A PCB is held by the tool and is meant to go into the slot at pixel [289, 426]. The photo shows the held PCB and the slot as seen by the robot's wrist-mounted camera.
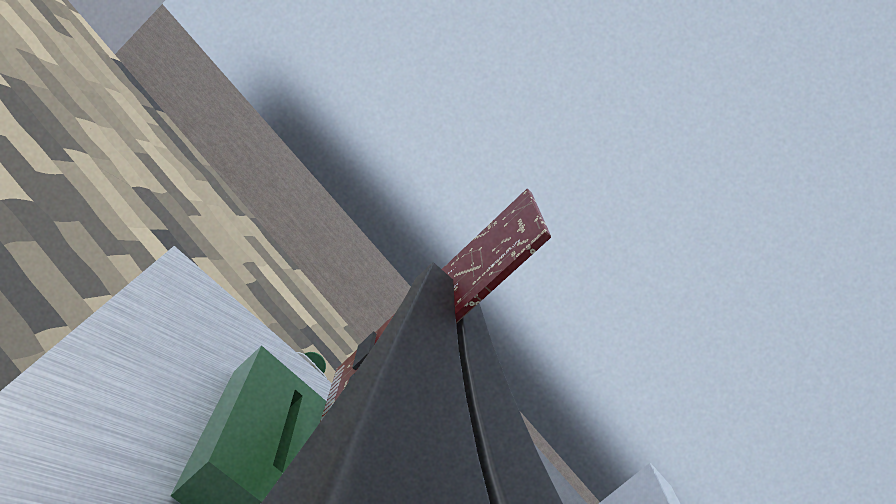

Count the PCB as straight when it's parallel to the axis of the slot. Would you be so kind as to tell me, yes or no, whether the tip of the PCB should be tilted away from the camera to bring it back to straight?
No
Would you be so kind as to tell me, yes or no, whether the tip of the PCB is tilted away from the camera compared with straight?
Yes
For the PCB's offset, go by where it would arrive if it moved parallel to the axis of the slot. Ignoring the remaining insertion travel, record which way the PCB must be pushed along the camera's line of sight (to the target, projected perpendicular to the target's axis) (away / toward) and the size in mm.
Toward, 9.9 mm
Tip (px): [328, 405]
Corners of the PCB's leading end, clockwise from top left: [335, 369], [340, 373], [318, 448], [312, 444]
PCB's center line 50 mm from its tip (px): [481, 263]
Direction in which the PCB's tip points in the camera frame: [-0.70, 0.67, 0.27]
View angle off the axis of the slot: 62°
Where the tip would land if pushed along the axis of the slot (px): [311, 419]
